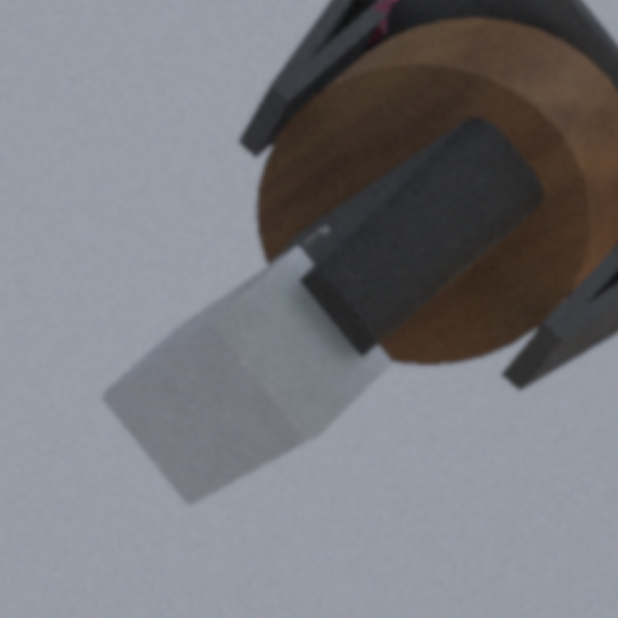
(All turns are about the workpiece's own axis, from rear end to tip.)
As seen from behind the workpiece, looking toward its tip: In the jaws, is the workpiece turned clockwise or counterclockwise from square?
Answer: Counterclockwise
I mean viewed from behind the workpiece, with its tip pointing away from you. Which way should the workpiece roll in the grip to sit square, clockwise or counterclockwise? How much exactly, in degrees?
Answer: Clockwise, 15°
